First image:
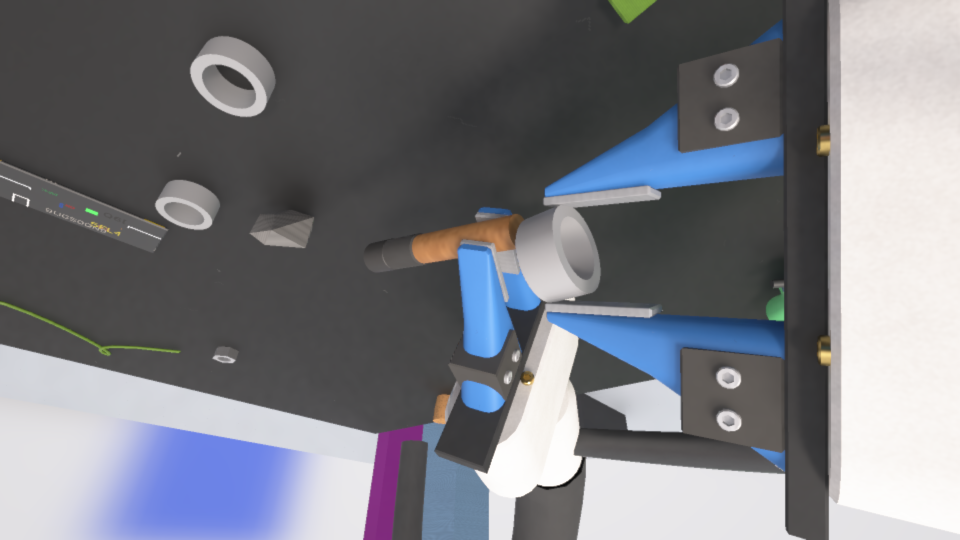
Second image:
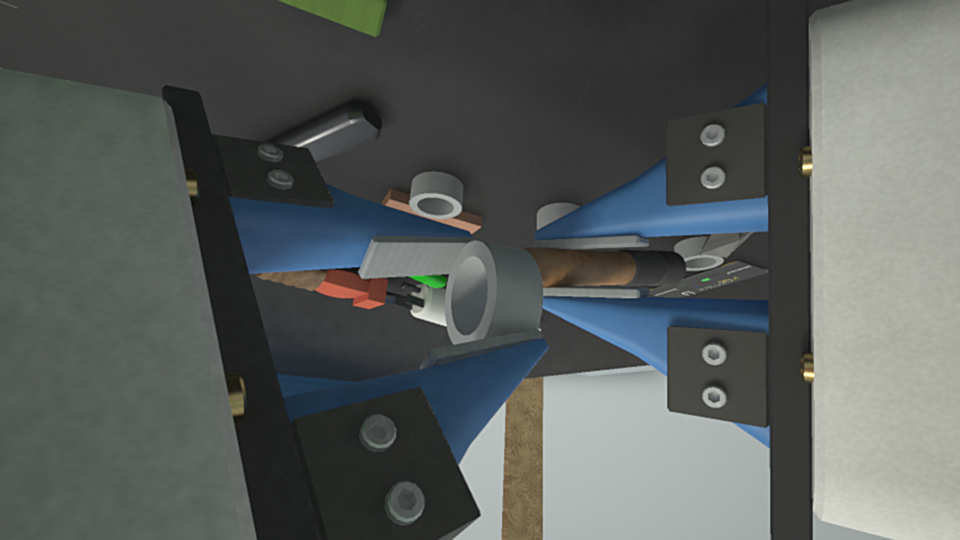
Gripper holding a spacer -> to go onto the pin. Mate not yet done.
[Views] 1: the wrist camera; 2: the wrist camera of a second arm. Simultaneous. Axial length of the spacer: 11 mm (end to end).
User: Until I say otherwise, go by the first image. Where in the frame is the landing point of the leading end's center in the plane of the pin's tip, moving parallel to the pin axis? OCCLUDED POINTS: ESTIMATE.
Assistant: (519, 263)
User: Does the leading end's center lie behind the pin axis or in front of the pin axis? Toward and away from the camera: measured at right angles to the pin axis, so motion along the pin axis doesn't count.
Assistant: In front
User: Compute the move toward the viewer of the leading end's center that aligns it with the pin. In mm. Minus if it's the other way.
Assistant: -2.2
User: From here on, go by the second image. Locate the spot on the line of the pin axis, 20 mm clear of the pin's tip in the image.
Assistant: (448, 267)
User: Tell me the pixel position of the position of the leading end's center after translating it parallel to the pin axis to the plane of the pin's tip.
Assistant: (535, 299)
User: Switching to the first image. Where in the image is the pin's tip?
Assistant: (518, 231)
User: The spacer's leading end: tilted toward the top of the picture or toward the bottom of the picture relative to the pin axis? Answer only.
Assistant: Down
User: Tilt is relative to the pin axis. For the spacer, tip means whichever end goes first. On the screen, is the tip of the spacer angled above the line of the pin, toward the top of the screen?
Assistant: No
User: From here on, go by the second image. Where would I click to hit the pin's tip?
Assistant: (520, 267)
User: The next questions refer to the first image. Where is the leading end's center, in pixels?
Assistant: (541, 260)
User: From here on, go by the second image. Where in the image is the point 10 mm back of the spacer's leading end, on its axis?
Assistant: (471, 296)
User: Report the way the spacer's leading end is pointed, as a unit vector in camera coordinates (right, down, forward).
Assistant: [0.87, 0.13, 0.47]
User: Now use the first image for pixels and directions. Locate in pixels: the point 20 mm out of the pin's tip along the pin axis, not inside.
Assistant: (585, 218)
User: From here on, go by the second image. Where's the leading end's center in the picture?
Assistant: (512, 300)
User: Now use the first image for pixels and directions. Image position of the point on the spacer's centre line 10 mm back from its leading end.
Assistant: (574, 249)
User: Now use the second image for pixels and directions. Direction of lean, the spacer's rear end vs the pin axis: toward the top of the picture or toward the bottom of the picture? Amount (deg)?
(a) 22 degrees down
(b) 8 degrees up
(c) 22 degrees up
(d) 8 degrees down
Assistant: b
